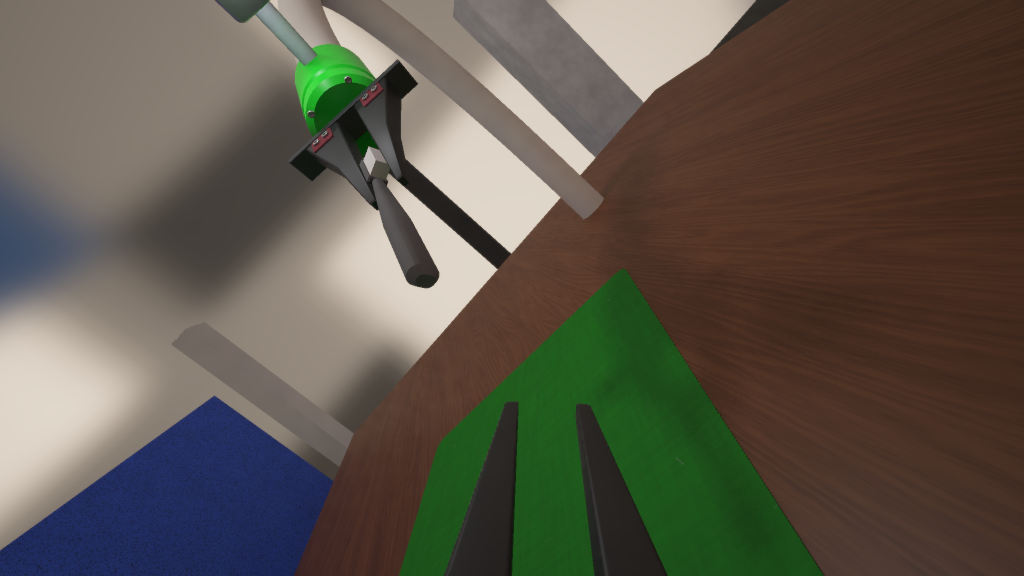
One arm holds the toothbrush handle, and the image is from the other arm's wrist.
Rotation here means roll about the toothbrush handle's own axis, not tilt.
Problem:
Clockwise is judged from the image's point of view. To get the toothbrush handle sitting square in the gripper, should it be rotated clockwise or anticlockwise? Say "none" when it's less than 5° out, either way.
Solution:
clockwise
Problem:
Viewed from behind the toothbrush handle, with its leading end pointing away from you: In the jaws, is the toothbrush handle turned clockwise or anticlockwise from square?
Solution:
clockwise
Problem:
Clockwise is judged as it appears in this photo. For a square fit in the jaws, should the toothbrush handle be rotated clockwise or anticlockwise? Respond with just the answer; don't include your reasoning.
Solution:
clockwise
